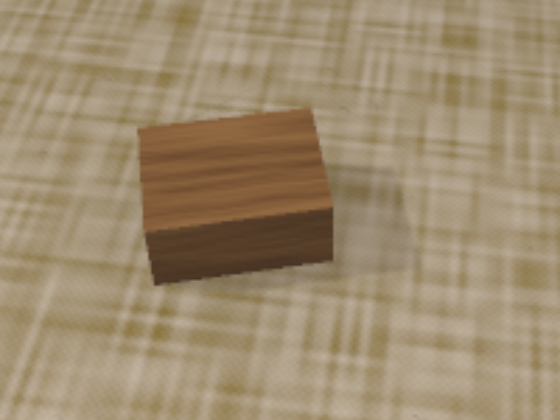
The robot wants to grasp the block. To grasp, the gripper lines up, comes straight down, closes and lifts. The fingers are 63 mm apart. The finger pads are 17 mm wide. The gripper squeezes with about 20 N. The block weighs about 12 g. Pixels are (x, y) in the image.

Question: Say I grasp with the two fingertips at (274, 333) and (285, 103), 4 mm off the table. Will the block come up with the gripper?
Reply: Yes
